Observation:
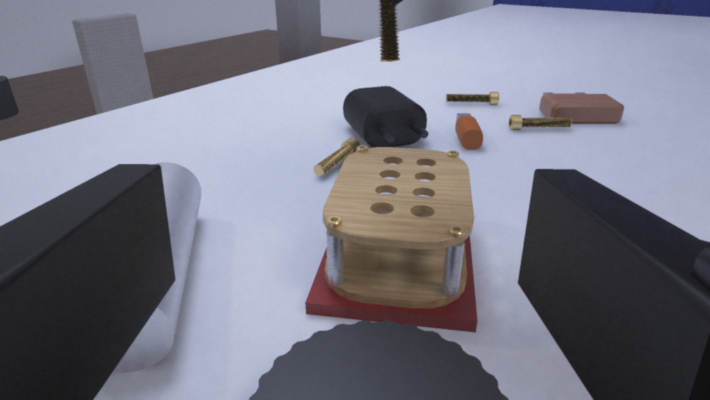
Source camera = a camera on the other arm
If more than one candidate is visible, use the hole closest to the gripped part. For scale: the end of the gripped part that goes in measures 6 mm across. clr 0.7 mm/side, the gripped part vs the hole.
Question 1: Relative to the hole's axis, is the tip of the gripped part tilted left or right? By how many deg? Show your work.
Tip at (390, 60)
10 mm back along its center line: (388, 24)
If it were straight, that would be at (391, 24)
The difference has a component of 2.5 px left
At about 3.56 px/mm, that's 2.5 / 3.56 = 0.7 mm
Its tail end leans asin(0.7 / 10) = 4° that way, so its tip points right
=> Right, 4°
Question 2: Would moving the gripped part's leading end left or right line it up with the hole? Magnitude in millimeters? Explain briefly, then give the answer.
Tip at (390, 60), hole at (386, 190)
Gap along the axis ≈ 42.0 mm
Pushed straight in, it lands at (386, 189)
Its miss has a component of 0.0 px right
Scale that way ≈ 3.02 px/mm
Offset = 0.0 / 3.02 = 0.0 mm
=> 0.0 mm
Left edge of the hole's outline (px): (375, 189)
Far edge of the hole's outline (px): (386, 185)
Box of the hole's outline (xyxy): [375, 185, 397, 195]
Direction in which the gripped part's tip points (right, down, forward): [0.07, 0.92, 0.38]
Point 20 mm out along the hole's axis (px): (387, 132)
